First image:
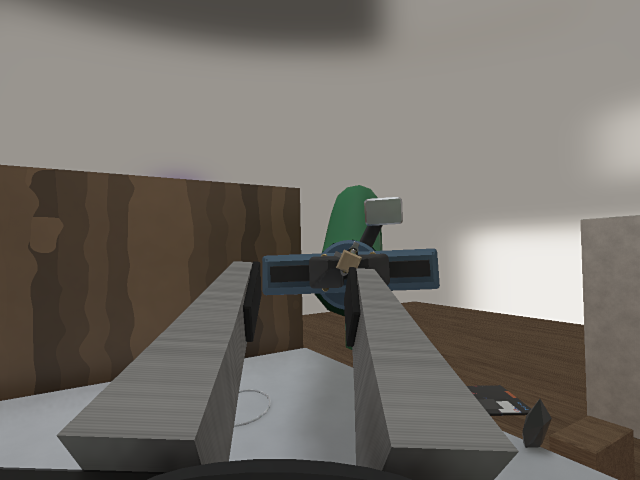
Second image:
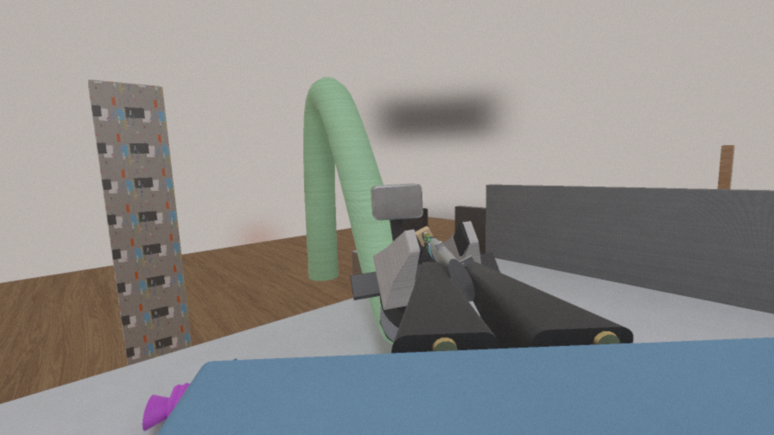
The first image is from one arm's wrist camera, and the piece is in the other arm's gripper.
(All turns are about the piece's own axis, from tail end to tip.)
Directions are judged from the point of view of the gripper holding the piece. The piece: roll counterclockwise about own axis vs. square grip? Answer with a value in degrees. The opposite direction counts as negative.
26
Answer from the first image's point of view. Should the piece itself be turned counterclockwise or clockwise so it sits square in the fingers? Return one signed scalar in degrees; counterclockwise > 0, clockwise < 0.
26
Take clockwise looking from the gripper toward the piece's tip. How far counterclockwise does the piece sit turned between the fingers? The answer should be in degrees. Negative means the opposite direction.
26
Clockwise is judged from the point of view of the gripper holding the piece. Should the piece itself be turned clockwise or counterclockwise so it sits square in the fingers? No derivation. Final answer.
clockwise
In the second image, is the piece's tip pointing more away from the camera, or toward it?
away
